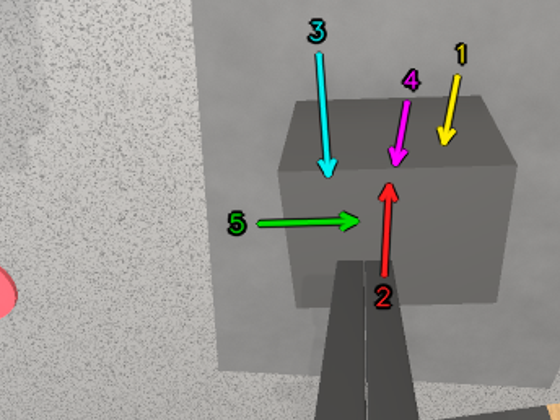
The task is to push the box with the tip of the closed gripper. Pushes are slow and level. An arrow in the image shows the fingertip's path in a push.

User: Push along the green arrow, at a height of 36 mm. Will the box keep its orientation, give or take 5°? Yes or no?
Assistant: No
